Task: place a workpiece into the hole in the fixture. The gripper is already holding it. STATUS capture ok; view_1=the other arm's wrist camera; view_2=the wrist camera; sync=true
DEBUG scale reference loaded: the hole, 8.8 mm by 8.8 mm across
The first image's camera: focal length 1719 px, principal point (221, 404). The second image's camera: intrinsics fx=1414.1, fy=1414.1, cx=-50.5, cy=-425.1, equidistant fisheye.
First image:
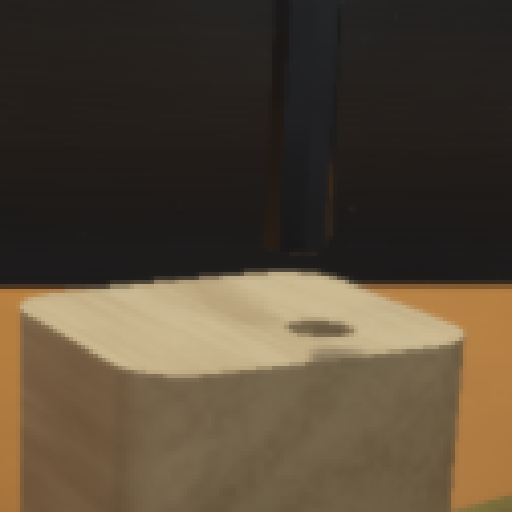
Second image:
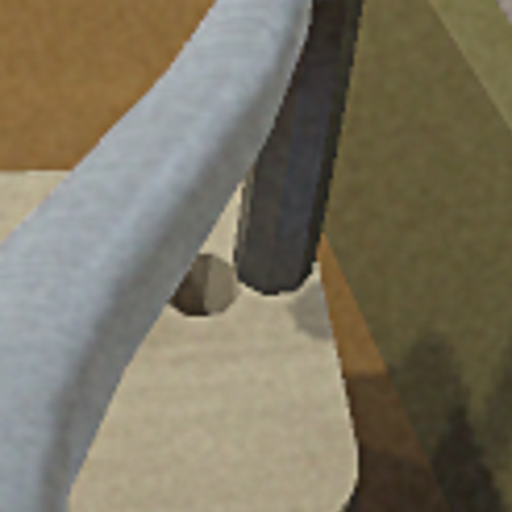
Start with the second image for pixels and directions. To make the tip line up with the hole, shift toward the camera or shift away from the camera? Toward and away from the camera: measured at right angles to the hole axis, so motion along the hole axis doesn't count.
away
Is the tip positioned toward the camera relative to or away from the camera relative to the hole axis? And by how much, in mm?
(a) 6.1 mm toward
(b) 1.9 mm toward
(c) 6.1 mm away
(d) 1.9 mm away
a
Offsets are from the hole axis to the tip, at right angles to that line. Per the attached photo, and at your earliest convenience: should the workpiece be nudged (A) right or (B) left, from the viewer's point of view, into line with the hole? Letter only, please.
B
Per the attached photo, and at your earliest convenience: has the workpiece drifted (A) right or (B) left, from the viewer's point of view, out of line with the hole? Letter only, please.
A
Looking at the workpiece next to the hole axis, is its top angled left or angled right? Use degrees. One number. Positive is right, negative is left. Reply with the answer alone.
-1
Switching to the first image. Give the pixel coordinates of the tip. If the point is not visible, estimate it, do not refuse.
(297, 247)
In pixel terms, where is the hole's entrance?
(320, 328)
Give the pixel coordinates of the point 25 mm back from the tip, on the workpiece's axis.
(306, 42)
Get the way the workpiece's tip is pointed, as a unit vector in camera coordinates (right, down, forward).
[-0.03, 0.96, 0.29]
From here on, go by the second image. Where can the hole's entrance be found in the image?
(200, 283)
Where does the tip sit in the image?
(272, 266)
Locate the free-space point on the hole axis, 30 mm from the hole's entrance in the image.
(224, 95)
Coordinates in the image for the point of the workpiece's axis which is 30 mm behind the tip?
(306, 54)
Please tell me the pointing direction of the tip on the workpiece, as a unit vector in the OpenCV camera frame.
[0.05, 0.91, 0.41]
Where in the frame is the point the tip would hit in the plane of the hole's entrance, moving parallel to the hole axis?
(259, 335)
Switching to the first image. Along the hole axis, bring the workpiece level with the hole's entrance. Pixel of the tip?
(292, 344)
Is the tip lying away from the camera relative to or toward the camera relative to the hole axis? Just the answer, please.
toward
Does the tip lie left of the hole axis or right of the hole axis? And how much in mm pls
left, 3.5 mm
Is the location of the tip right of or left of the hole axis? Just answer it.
left
